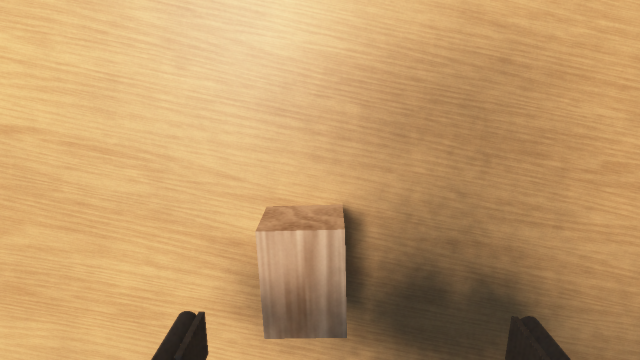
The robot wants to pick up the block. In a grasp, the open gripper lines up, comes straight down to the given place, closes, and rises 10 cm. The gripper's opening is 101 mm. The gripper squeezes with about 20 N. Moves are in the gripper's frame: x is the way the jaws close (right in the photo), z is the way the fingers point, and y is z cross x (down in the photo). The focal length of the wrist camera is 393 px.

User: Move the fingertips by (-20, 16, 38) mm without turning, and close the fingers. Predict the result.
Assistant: It's held firmly, and lifts cleanly.
